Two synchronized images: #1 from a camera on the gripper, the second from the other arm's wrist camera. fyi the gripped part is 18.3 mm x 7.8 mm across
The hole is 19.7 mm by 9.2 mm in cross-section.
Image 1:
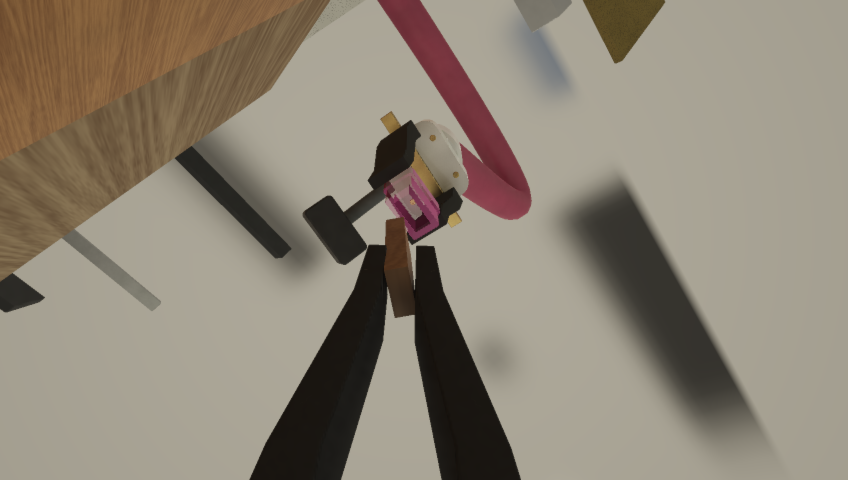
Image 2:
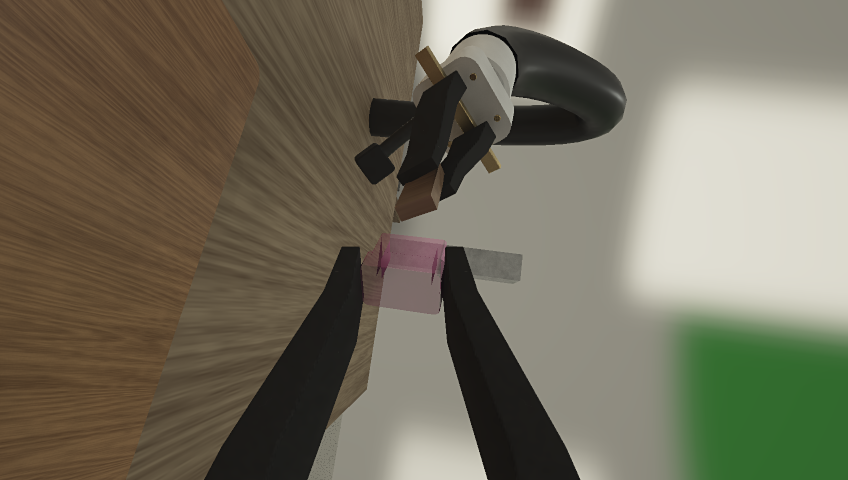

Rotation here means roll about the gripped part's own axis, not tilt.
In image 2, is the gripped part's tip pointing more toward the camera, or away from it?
Toward

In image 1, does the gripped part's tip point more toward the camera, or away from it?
Away

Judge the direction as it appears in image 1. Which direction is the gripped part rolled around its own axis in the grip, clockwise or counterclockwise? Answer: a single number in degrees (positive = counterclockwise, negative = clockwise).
11

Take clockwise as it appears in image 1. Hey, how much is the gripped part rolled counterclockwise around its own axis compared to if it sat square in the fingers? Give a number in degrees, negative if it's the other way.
11
